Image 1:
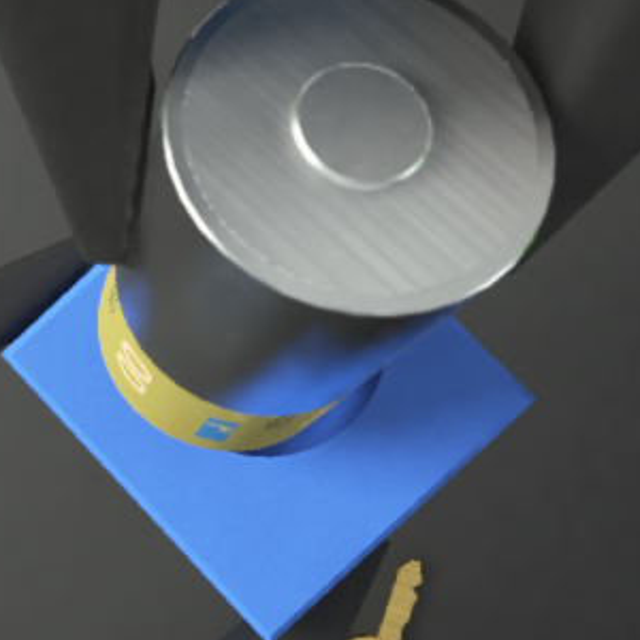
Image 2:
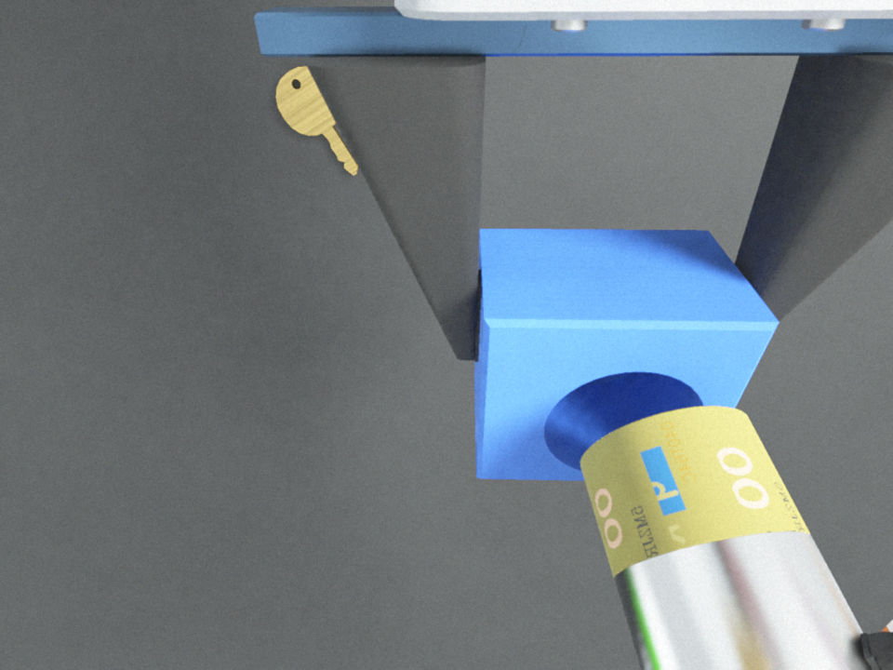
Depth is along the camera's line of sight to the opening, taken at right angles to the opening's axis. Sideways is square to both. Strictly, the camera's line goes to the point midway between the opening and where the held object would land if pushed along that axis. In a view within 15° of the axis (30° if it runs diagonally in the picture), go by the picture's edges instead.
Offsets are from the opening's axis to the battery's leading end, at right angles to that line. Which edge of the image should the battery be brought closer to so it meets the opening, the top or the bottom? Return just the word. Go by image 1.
bottom
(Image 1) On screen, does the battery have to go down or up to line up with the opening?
Down
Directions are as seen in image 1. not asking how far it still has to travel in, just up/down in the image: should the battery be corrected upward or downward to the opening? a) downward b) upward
a
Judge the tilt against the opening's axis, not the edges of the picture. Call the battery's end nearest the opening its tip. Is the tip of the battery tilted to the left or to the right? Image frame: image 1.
The tip is tilted to the left.
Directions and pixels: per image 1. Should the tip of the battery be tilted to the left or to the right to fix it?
The tip should be tilted to the right.
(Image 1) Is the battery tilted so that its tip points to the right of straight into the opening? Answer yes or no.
no
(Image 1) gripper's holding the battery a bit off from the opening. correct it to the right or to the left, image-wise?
to the right
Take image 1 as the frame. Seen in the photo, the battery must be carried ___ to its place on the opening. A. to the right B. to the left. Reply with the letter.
A
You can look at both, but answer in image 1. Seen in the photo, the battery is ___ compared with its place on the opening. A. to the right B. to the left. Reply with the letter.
B
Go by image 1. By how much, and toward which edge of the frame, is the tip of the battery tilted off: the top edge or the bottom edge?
16° toward the bottom edge
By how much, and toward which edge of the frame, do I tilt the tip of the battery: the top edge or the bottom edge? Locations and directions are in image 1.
16° toward the top edge
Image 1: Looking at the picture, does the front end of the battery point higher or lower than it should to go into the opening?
lower
